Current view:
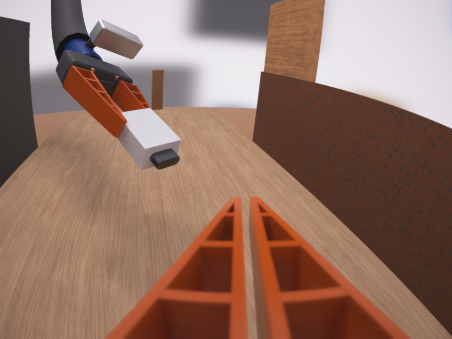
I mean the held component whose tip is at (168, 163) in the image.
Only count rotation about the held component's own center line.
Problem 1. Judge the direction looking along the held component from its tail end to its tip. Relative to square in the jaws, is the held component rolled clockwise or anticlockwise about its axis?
clockwise
